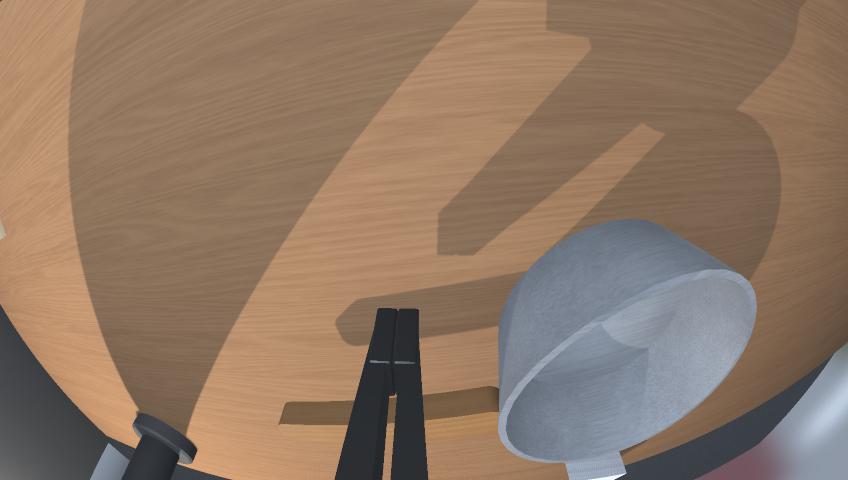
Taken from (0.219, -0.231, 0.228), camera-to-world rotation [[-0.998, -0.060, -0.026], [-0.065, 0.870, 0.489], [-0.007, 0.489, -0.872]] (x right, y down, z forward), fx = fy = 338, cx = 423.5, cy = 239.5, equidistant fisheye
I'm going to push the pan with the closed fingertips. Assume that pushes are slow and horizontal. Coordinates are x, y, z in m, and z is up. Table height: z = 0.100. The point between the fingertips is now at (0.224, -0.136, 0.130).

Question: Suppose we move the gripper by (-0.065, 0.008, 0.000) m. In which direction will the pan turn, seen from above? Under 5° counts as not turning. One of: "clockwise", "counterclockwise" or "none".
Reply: none

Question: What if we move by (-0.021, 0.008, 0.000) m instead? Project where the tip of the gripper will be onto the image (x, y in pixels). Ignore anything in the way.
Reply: (447, 342)

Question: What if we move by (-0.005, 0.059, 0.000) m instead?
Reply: (407, 405)

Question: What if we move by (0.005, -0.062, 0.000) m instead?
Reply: (387, 176)

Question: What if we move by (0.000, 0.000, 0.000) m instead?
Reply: (399, 326)

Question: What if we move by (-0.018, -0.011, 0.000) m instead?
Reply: (447, 307)
